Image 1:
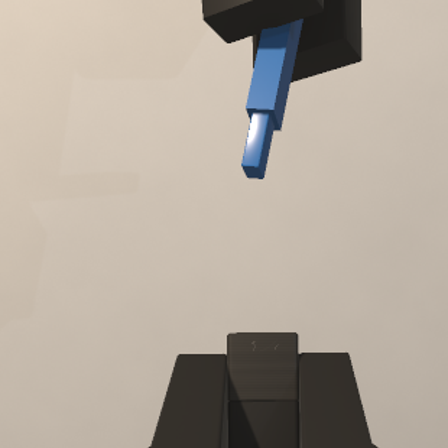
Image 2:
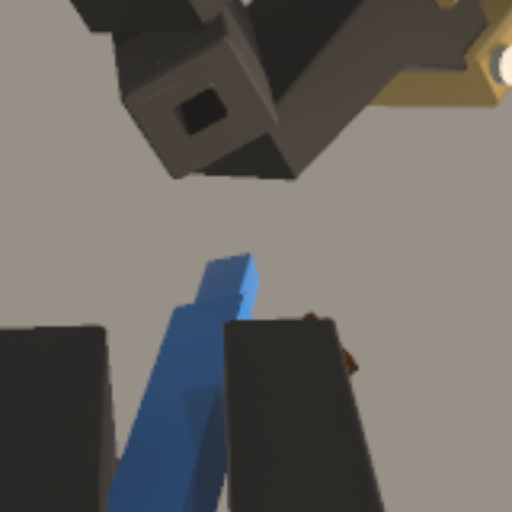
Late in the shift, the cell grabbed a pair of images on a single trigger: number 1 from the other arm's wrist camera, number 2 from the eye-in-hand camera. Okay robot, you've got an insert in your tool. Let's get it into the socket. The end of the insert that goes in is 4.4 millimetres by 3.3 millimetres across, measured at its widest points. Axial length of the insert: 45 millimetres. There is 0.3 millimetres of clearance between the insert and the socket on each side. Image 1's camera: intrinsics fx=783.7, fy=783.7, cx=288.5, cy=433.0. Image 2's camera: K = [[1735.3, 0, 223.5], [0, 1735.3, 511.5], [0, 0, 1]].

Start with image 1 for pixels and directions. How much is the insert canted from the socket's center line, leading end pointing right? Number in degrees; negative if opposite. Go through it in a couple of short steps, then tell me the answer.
Leading end at (252, 172)
20 mm back along its center line: (273, 71)
If it were straight, that would be at (251, 58)
The difference has a component of 22.2 px right
At about 5.61 px/mm, that's 22.2 / 5.61 = 4.0 mm
Its back end leans asin(4.0 / 20) = 12° that way, so its leading end points left
Final answer: -12
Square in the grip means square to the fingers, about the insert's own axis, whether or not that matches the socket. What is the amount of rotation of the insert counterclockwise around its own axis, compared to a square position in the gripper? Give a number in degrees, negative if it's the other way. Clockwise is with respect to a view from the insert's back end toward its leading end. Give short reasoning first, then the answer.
Across its leading end, its midline runs from (243, 171) to (261, 173)
Square in the fingers, that would run from (244, 173) to (260, 171)
So it's rolled about 15° counterclockwise
Final answer: +15
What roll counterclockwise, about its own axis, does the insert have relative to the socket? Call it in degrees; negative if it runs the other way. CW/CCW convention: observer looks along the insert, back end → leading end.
-12
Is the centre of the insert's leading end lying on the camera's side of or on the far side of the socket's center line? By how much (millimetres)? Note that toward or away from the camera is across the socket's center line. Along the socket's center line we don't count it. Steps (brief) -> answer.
Image 1: leading end at (252, 172), socket at (263, 336)
Image 2: leading end at (233, 271), socket at (200, 111)
Let g be the gap along the axis, d the offset away from image 1's camera, and s the offset to the right in image 1
s ≈ -1.6 mm
In image 1 it looks 28.7 mm out along the axis: 0.99 g - 0.11 d = 28.7
In image 2 it looks 0.0 mm across the axis (right is positive): -0.94 d - 0.35 s = 0.0
Solving: g = 29.1 mm, d = 0.6 mm
Final answer: 0.6 mm to the far side
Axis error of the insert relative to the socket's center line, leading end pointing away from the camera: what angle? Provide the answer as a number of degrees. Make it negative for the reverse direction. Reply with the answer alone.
-10
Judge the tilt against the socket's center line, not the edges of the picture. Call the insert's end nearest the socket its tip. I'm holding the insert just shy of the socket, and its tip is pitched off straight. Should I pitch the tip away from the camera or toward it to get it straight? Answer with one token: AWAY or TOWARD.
AWAY
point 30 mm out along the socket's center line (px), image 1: (261, 165)
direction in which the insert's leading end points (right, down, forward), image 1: [-0.18, 0.97, -0.17]
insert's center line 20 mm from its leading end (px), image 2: (200, 380)
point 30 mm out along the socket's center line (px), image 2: (231, 262)
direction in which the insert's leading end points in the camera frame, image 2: [0.15, -0.57, 0.81]
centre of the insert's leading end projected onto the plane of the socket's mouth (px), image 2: (203, 125)
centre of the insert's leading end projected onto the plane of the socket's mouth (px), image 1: (254, 337)
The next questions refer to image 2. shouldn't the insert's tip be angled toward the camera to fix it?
yes
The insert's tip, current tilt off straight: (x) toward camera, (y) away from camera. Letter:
y
